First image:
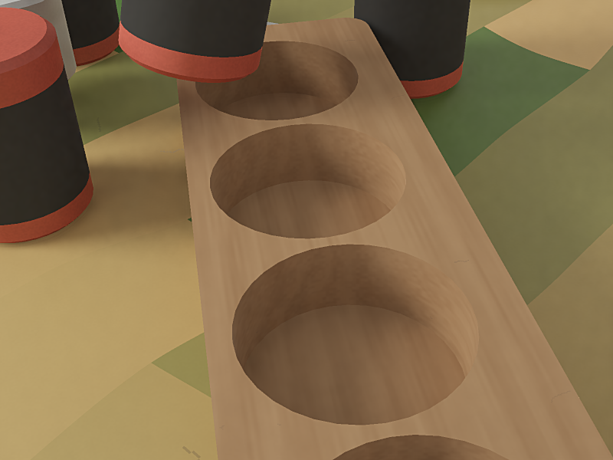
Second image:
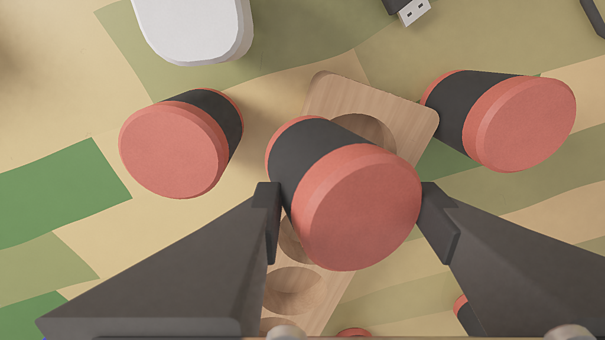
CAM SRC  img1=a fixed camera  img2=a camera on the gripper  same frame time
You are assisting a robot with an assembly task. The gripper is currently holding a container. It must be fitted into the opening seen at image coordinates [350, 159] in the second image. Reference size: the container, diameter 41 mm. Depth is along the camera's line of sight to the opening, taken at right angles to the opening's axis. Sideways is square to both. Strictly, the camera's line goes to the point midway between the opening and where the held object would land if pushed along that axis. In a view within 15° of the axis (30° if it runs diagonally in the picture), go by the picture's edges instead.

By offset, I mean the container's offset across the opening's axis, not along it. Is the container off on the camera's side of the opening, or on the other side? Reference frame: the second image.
the camera's side

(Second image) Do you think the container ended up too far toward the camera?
Yes

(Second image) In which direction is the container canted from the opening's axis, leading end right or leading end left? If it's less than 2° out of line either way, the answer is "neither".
Left

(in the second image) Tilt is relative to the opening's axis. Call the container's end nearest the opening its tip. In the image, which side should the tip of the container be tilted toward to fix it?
Right
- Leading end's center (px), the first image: [189, 57]
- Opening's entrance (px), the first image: [276, 77]
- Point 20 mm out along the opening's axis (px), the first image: [273, 16]
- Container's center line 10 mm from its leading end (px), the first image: [193, 24]
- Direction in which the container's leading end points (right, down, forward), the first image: [-0.21, 0.84, 0.50]
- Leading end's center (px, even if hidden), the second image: [305, 156]
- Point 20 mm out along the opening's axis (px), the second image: [360, 176]
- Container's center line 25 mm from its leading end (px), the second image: [326, 178]
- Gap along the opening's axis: 10.5 mm
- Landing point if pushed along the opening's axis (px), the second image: [304, 149]
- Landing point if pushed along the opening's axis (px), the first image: [193, 88]
